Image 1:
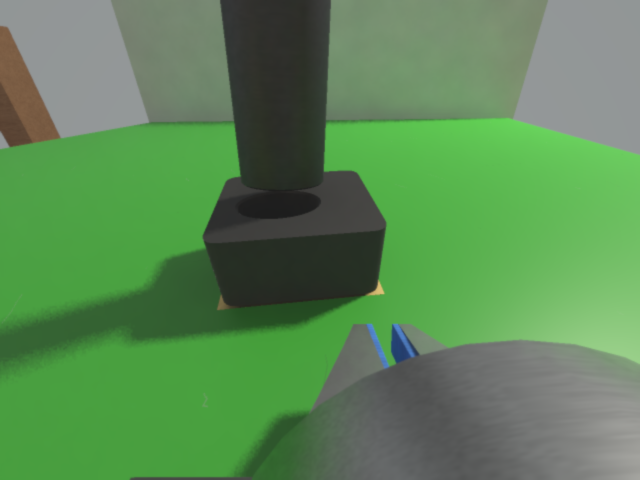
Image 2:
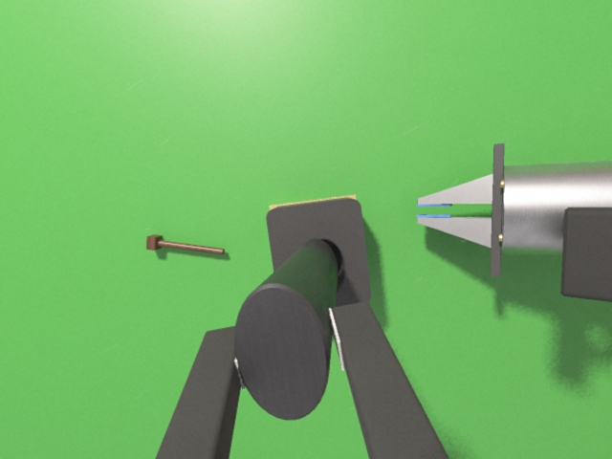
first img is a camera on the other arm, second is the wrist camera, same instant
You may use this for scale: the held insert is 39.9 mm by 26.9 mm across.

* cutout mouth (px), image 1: [278, 203]
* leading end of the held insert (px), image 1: [283, 182]
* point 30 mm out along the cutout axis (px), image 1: [271, 140]
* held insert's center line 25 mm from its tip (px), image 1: [281, 127]
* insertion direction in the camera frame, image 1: [0.02, 0.81, 0.58]
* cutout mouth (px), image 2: [325, 267]
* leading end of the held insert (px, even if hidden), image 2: [318, 266]
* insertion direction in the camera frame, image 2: [0.02, -0.11, 0.99]
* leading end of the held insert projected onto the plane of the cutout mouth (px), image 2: [318, 264]
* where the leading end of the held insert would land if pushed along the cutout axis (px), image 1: [284, 198]

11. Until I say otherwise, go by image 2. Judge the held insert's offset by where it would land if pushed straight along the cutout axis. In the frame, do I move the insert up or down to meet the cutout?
down

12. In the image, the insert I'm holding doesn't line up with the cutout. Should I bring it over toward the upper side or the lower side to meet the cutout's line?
lower

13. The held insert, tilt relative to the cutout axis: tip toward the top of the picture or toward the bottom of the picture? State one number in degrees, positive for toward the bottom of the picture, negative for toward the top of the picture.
3

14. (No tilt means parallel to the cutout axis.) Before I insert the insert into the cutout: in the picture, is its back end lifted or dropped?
Lifted

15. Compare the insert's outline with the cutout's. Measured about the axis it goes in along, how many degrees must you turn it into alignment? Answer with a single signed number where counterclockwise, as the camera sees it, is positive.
-3 degrees

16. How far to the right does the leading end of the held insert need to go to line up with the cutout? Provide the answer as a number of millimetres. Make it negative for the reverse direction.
5.8

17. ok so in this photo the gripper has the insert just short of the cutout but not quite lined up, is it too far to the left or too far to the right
too far to the left

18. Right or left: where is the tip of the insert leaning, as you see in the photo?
right

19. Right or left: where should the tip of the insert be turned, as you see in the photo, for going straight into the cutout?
left

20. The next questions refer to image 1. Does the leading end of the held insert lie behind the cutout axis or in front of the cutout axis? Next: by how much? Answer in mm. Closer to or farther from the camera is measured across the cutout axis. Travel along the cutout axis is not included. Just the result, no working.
behind, 5.2 mm

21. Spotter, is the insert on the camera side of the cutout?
No
